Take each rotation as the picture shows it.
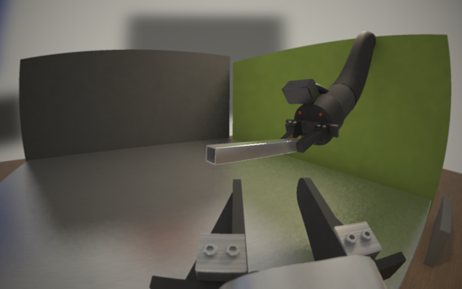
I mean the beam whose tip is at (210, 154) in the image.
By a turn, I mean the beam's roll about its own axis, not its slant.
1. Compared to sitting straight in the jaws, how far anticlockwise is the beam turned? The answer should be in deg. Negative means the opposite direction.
0.0
